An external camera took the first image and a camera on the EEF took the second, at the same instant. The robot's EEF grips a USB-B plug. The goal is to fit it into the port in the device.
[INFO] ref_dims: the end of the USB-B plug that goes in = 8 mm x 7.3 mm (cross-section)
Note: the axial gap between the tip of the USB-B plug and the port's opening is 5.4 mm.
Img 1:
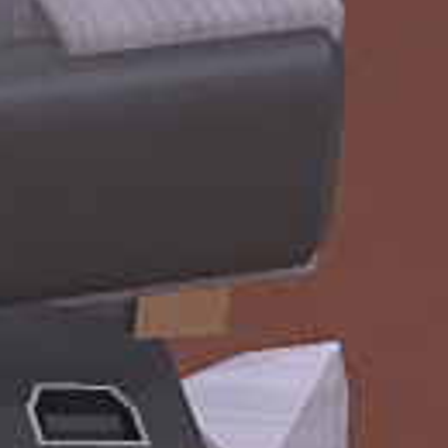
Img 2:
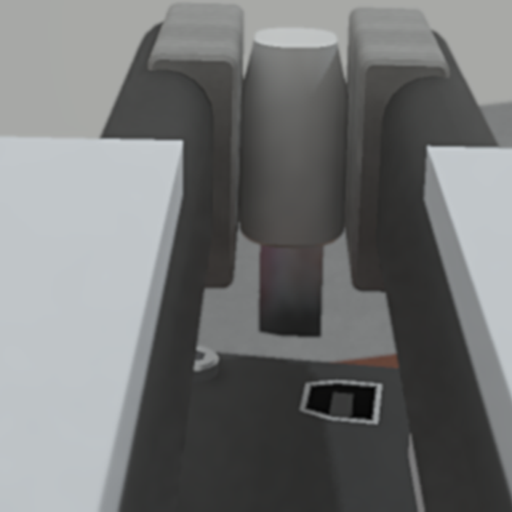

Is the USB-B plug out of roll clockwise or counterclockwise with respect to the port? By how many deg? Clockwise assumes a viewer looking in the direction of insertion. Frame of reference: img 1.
Counterclockwise, 8°

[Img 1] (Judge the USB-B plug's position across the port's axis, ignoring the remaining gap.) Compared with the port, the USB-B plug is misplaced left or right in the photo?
Right

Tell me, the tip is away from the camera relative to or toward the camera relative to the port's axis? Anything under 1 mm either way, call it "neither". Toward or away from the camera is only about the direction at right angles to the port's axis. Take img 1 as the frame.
Away

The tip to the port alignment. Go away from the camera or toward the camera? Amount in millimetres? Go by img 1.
Toward, 8.9 mm

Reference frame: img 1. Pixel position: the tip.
x=162, y=315

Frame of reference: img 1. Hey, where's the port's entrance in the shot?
x=84, y=415

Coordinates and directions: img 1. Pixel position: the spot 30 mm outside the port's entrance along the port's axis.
x=138, y=104

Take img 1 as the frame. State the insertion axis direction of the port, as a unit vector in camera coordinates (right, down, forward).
[-0.06, 0.85, 0.52]

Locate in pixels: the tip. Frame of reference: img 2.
x=289, y=323

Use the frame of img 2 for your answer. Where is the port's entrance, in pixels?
x=341, y=400

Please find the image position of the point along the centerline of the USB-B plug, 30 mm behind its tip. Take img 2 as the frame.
x=294, y=76

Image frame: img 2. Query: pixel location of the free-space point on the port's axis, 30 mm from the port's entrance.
x=354, y=142

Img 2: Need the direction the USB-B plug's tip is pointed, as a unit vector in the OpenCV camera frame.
[-0.02, 0.98, 0.19]

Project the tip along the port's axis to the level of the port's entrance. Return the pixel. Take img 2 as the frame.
x=287, y=366

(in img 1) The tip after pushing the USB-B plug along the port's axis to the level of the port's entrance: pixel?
x=152, y=368

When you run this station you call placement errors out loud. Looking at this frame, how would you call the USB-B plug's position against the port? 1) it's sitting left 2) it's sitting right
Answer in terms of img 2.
1

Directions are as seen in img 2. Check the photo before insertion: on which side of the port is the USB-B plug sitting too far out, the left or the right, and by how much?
The left, 6.4 mm

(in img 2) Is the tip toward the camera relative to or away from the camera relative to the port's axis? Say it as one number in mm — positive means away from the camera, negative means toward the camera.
7.9

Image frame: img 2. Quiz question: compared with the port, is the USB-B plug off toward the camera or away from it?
Away from it
